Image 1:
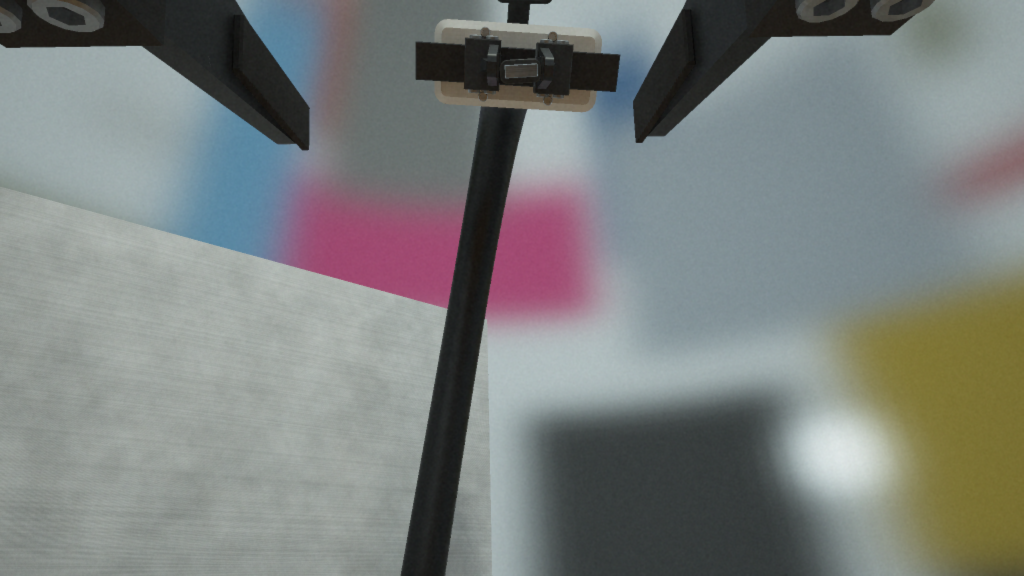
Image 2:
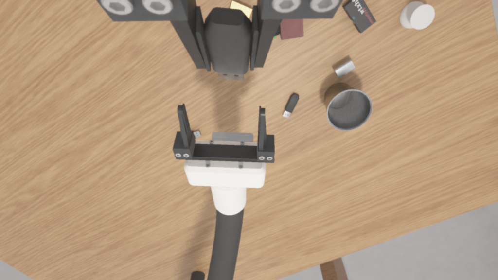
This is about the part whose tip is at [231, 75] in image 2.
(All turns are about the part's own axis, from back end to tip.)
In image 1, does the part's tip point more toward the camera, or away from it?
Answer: Toward
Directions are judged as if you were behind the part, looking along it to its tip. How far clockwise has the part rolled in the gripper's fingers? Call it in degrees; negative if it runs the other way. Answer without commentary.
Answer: 6
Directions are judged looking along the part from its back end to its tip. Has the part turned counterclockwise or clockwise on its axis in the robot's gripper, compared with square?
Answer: Clockwise
